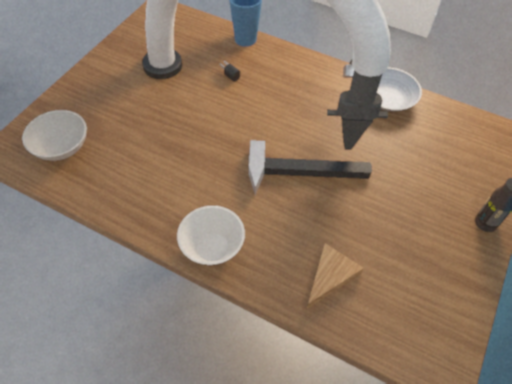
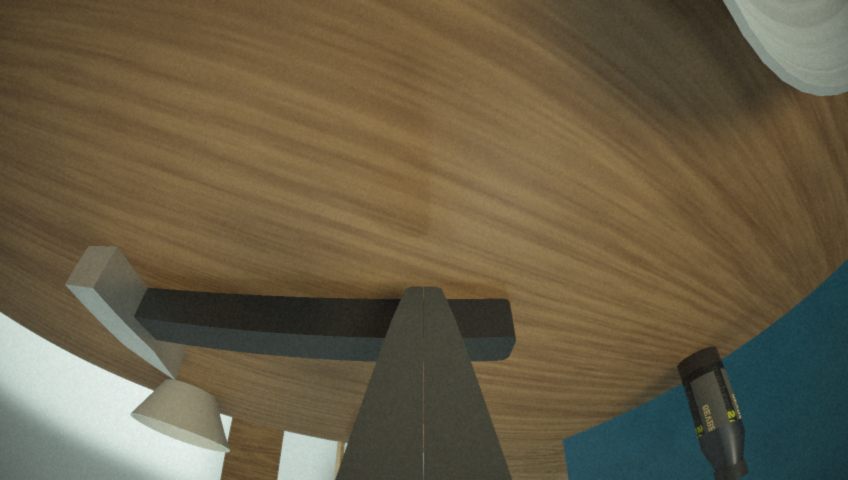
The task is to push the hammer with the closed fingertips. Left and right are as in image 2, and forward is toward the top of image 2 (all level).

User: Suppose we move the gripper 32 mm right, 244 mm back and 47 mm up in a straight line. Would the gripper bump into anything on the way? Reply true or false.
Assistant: false
